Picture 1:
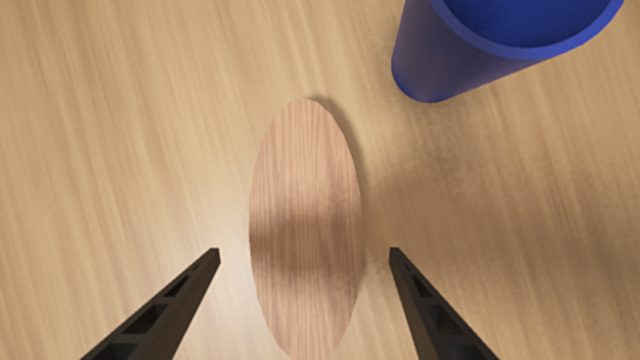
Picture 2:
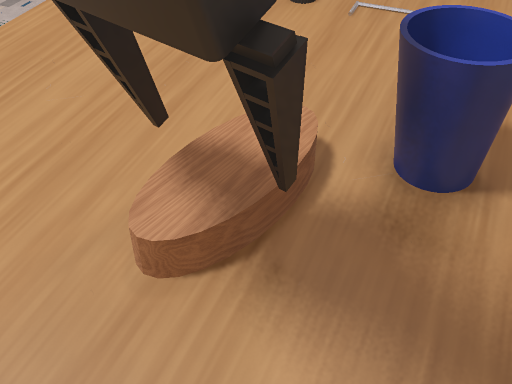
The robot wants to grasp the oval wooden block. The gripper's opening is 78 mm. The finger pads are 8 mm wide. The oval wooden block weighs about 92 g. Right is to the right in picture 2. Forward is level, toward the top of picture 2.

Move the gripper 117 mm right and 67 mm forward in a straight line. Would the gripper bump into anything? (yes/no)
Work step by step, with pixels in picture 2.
Path of the gripper's tip: (220, 150) to (427, 81)
Height above the table: 38 mm to 38 mm
After 79 mm, a finger hits the cup at (424, 130).
Answer: yes
